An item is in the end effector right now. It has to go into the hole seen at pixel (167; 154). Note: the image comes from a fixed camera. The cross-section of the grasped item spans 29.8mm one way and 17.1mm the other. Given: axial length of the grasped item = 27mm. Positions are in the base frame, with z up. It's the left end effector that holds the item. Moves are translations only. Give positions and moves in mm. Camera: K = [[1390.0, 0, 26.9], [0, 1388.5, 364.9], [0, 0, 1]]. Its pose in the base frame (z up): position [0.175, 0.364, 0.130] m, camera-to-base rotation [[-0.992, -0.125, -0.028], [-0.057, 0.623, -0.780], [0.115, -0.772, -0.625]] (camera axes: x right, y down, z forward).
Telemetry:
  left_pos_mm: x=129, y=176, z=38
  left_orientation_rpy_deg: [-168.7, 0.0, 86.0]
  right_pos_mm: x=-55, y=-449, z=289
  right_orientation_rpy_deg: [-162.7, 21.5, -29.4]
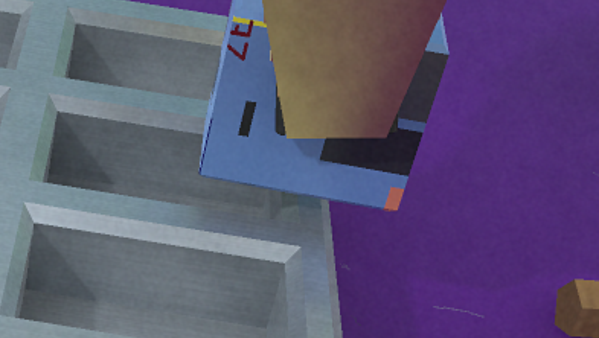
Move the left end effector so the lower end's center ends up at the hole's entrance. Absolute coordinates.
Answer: x=148, y=170, z=34
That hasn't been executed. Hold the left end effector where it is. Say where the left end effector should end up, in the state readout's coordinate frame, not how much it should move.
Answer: x=129, y=176, z=38
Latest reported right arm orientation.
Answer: [-162.7, 21.5, -29.4]
